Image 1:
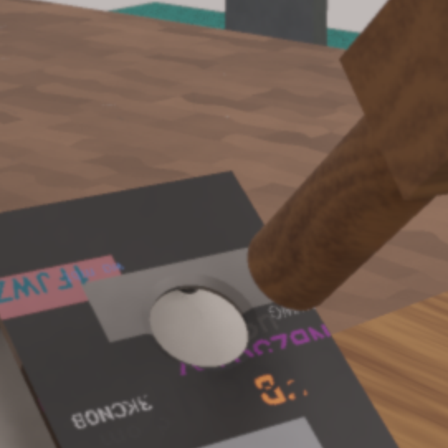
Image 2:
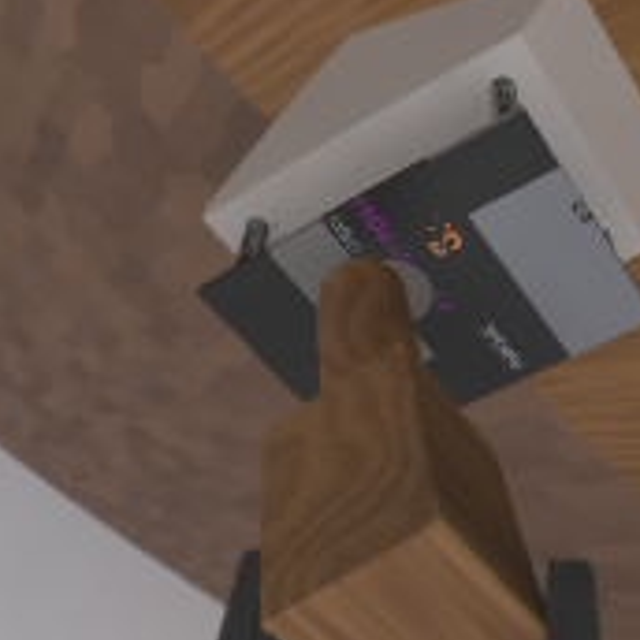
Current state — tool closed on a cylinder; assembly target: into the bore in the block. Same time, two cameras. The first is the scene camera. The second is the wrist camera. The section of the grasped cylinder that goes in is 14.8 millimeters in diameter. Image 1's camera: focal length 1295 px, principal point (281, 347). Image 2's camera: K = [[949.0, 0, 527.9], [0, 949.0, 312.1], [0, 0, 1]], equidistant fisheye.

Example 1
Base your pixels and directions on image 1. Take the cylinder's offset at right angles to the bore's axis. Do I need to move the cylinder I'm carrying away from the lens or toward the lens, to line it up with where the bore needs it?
I need to move it toward the lens.
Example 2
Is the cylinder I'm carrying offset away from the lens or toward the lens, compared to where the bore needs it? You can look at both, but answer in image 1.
It's offset away from the lens.
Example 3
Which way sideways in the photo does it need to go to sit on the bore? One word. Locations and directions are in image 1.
left
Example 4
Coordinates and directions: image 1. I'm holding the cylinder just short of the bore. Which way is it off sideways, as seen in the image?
Right.
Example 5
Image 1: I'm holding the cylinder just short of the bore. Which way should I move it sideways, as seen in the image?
Left.
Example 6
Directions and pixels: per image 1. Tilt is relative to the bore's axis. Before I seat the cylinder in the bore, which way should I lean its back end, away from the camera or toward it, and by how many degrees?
Away from the camera, by 4.8 degrees.
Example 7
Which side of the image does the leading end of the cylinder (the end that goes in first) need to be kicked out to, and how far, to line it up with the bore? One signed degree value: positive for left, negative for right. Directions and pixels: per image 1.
-12.8°
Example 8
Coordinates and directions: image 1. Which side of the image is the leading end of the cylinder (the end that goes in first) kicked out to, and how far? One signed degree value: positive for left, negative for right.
12.8°
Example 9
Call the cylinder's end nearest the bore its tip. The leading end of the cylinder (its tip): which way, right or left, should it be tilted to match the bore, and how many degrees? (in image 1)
Right, 12.8°
